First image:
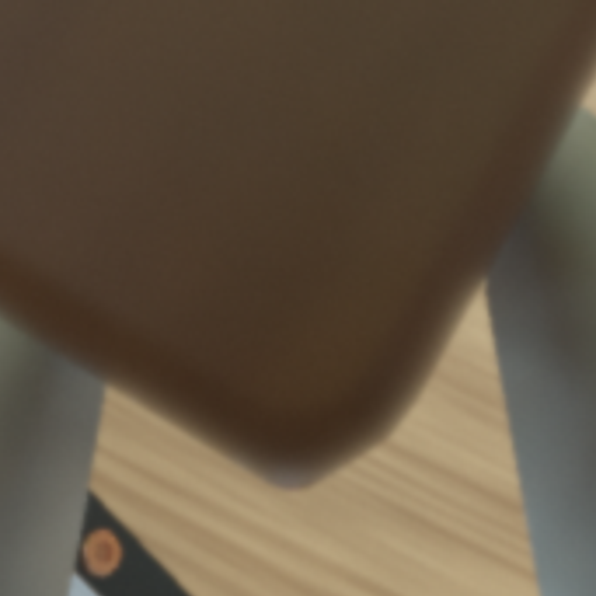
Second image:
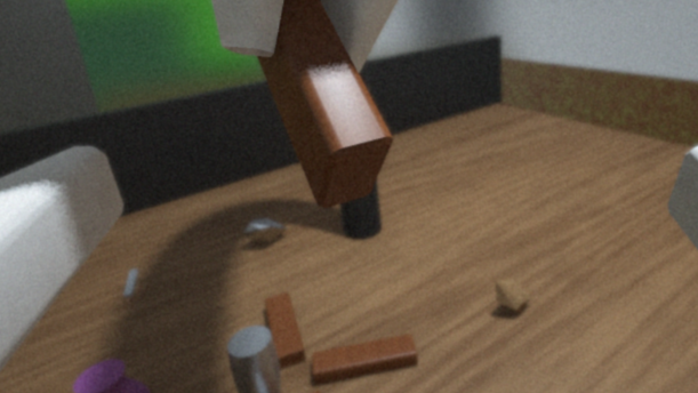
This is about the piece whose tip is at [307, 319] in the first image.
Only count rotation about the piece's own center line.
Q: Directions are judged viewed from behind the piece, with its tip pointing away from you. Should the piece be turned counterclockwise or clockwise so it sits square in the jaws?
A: counterclockwise
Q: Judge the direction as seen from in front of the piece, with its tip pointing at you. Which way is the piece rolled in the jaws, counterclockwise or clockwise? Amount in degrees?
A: 31° counterclockwise
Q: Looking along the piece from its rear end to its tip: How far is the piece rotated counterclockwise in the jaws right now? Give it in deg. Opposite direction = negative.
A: -31
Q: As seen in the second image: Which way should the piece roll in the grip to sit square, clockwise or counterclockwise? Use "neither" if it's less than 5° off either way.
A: clockwise
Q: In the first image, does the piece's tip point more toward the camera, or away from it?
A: away
